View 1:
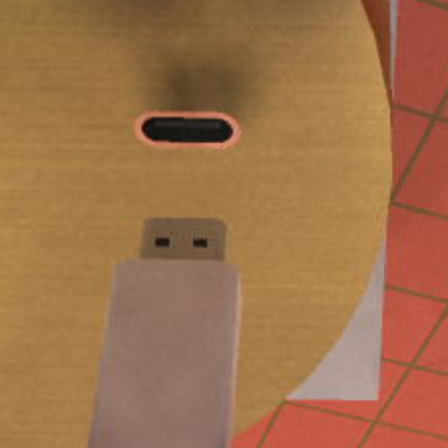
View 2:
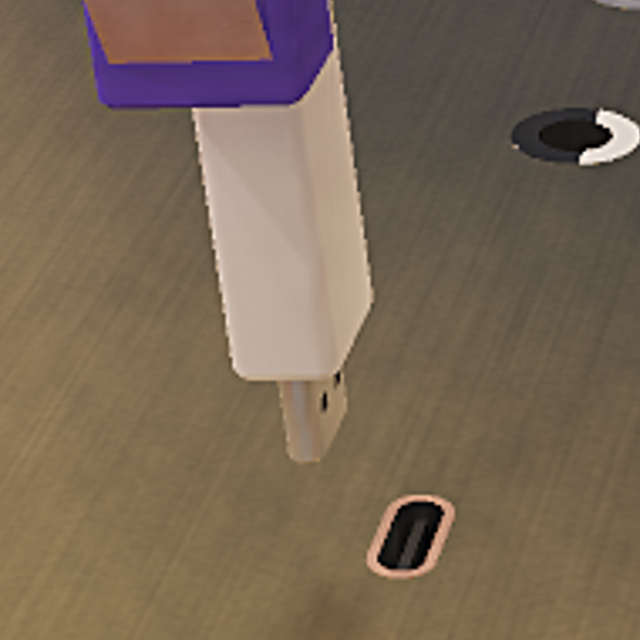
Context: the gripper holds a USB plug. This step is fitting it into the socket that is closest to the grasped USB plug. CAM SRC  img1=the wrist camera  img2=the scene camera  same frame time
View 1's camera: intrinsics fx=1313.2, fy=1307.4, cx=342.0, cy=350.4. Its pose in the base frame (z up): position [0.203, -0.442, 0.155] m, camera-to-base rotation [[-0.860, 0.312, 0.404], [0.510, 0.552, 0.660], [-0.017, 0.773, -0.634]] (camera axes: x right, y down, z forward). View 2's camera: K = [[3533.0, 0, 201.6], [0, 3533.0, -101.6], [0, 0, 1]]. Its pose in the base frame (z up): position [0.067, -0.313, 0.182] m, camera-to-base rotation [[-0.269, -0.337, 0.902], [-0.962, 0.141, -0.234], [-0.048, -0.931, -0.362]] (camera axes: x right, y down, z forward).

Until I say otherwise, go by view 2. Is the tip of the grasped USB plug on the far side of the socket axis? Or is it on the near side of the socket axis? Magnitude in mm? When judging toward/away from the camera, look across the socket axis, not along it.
far side, 1.5 mm

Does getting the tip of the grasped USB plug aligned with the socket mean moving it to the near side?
yes

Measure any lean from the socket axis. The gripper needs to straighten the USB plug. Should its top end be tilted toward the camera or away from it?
toward

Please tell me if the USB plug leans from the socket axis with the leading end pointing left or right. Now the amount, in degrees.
right, 5 degrees
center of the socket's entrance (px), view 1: (187, 129)
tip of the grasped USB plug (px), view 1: (185, 224)
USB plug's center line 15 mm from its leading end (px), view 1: (171, 349)
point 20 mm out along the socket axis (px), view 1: (166, 278)
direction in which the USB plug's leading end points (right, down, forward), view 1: [0.02, -0.83, 0.55]
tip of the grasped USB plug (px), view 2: (319, 433)
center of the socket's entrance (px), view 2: (411, 536)
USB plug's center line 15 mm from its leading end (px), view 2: (288, 230)
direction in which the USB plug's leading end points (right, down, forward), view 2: [0.14, 0.93, 0.33]
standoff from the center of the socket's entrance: 7.1 mm
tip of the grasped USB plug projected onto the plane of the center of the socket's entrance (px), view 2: (323, 526)
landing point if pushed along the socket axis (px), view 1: (191, 174)

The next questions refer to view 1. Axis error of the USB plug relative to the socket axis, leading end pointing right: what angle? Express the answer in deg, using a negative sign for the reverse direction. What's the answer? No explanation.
-1
